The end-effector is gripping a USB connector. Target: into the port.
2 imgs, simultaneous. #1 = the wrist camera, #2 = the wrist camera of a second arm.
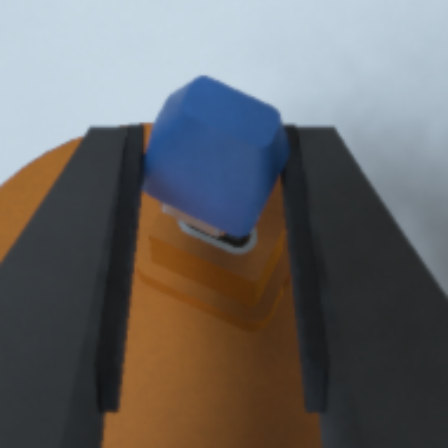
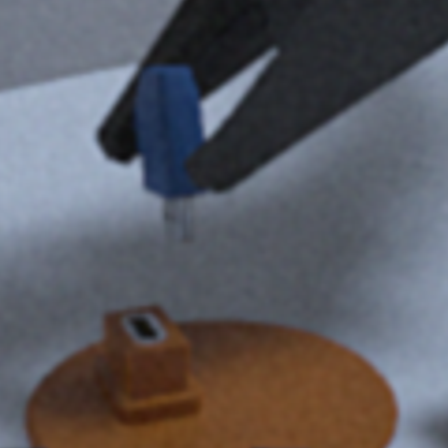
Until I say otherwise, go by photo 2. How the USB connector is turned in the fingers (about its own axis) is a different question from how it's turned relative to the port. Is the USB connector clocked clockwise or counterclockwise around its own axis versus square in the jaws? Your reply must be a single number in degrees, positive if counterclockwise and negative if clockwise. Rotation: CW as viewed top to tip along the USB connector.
-23.6

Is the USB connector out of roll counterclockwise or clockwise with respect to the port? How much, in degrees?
counterclockwise, 2.5°

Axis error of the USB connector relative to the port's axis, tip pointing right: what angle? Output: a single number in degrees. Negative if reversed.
2.9

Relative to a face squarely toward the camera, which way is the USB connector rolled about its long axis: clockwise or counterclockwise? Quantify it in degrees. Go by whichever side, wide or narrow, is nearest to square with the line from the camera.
Unclear from this view: somewhere between 2.0° counterclockwise and 34.0° counterclockwise. A closer look or another angle would help.

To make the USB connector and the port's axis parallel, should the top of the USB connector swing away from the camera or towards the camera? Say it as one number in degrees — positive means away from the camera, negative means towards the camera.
-9.7

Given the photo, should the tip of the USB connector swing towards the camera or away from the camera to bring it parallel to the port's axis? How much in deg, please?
away, 9.7°

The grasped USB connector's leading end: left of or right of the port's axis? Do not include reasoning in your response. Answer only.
right

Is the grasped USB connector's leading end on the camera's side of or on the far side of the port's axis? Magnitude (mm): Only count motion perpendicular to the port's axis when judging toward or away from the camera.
far side, 1.6 mm

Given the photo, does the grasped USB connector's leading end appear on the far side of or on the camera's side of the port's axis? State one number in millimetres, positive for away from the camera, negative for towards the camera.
1.6
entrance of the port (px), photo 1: (217, 226)
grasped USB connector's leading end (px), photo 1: (192, 216)
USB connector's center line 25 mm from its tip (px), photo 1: (231, 112)
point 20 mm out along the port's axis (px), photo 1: (217, 145)
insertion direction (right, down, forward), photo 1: [0.00, 0.61, 0.79]
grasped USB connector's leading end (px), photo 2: (180, 238)
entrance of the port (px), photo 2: (143, 327)
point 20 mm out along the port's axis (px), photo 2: (137, 204)
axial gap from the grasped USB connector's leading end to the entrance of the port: 13.8 mm
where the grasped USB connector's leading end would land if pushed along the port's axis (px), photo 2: (183, 321)
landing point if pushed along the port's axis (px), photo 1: (194, 267)

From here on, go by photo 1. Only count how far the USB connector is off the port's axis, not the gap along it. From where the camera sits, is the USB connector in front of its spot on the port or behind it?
in front

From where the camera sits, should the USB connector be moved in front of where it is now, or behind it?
behind
